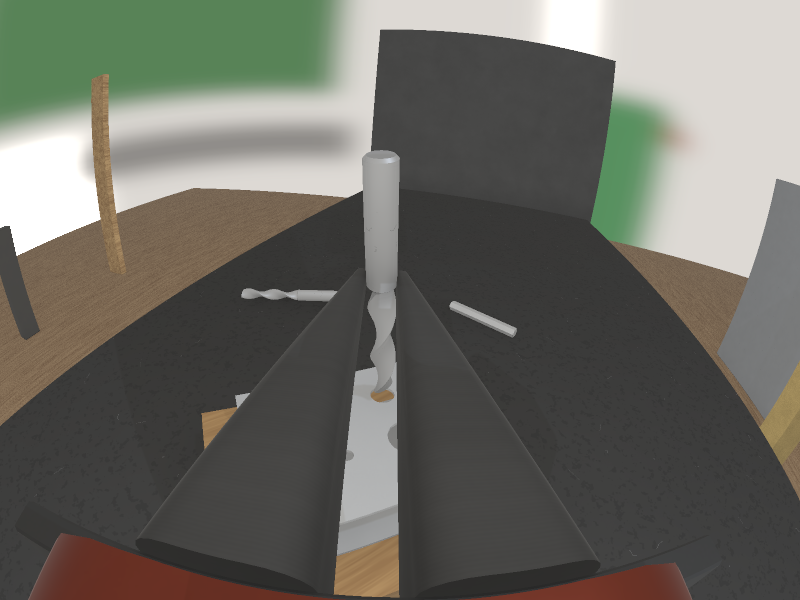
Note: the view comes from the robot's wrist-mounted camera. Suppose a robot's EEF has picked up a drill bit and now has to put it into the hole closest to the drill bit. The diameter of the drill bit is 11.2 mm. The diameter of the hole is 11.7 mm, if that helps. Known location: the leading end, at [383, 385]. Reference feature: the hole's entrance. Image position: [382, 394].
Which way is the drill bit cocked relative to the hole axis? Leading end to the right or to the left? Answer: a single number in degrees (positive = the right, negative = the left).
3

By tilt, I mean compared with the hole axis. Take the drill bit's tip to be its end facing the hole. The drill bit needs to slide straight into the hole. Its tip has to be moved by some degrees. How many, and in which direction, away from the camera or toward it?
13 degrees, toward the camera.
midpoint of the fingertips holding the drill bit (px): [381, 276]
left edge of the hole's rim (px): [370, 393]
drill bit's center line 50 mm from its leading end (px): [382, 306]
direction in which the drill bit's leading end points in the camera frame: [-0.02, 0.77, 0.64]
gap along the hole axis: 5.7 mm
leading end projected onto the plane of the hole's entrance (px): [382, 394]
